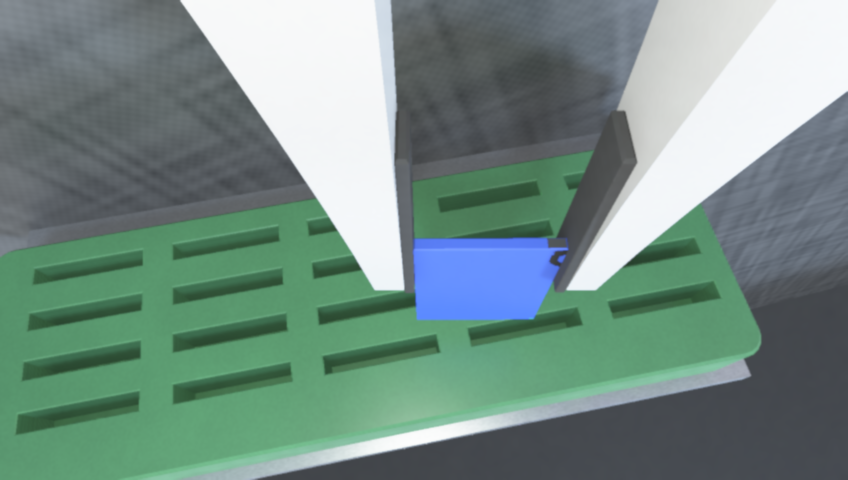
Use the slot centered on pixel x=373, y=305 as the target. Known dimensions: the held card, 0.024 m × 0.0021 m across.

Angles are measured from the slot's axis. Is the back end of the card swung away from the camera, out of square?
Yes
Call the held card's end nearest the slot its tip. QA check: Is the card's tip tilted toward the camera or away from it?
The tip is tilted 3° toward the camera.
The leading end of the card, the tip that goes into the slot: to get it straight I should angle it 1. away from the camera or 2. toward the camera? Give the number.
1
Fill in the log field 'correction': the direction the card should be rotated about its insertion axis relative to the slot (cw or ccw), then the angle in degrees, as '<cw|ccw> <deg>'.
ccw 11
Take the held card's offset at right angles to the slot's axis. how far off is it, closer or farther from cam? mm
closer, 7.6 mm
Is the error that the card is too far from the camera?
No
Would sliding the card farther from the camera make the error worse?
No
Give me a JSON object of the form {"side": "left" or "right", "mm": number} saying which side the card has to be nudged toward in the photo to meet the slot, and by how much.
{"side": "left", "mm": 22.2}
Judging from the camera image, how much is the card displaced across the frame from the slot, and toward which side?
22.2 mm toward the right
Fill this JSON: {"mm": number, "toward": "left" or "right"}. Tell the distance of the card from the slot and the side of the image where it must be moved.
{"mm": 22.2, "toward": "left"}
